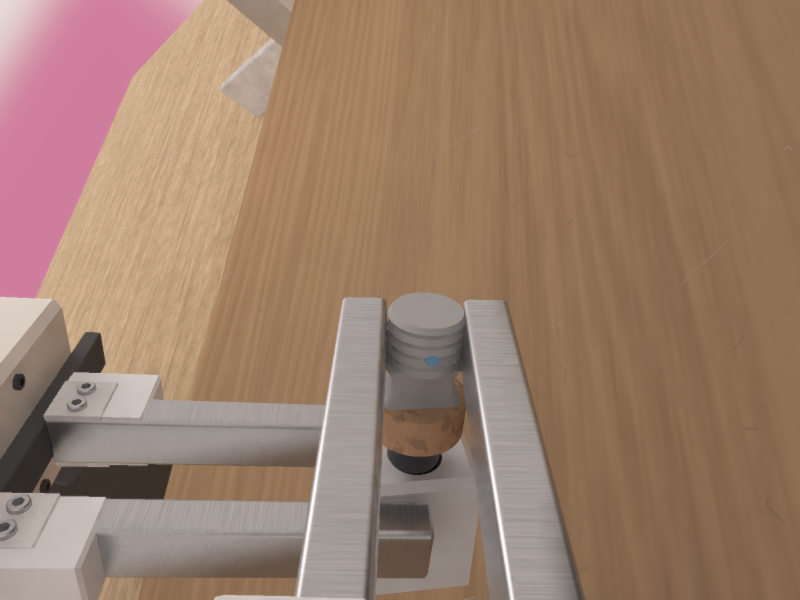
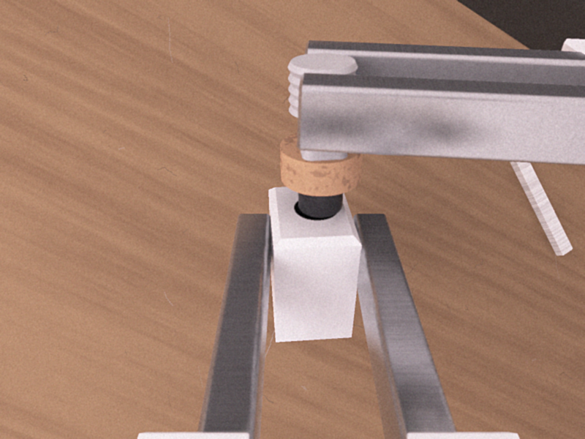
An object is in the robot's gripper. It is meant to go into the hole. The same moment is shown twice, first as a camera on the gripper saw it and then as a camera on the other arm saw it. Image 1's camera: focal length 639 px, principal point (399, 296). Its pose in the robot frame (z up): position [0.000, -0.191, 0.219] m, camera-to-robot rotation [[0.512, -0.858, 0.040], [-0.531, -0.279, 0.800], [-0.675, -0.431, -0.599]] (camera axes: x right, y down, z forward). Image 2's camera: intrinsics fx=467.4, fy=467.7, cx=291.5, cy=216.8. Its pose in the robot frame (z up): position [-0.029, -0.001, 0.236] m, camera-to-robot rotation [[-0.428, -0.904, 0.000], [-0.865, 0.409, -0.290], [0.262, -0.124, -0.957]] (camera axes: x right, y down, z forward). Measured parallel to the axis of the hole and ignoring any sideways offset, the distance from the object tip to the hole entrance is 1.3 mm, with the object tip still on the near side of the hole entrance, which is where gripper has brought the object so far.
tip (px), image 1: (412, 455)
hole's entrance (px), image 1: (415, 455)
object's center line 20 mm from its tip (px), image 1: (418, 400)
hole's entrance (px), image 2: (316, 207)
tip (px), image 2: (320, 206)
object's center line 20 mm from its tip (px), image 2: (321, 152)
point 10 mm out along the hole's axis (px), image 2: (317, 182)
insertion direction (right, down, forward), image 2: [0.00, 0.83, 0.57]
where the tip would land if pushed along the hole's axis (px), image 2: (320, 209)
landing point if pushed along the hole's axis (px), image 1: (412, 458)
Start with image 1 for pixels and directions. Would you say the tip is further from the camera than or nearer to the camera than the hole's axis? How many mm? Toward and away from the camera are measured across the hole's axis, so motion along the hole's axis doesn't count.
1.4 mm nearer
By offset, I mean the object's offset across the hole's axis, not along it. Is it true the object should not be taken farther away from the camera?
No
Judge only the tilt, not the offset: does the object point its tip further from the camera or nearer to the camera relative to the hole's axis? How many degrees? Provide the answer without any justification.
1° nearer
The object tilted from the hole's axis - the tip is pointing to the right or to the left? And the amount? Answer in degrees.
1° left
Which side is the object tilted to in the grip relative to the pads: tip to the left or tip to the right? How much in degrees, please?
3° left
